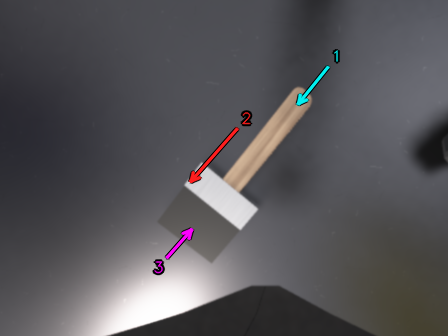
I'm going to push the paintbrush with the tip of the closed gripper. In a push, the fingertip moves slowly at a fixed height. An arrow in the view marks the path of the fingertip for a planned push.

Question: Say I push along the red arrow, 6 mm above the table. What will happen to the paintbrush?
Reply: It slides, and turns counterclockwise by about 25° (seen from above).
